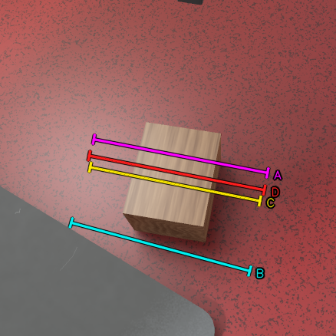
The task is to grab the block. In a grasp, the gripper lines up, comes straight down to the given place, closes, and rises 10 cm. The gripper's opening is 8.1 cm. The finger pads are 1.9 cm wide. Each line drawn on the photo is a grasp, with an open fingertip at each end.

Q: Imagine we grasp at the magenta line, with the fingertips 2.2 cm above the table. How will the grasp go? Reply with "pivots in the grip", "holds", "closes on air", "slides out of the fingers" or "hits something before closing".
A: holds
